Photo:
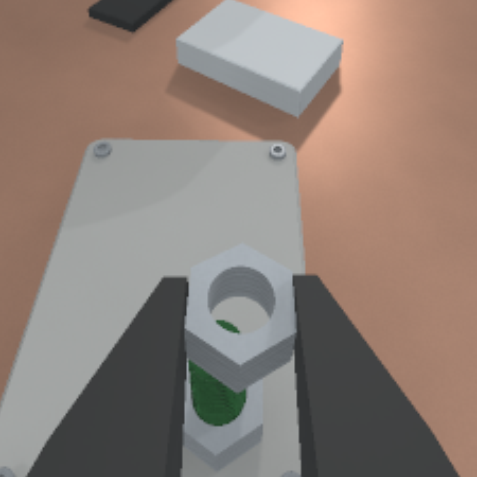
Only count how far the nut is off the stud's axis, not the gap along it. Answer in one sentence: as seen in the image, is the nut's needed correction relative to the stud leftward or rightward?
Its needed correction is leftward.

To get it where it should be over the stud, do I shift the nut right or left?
left
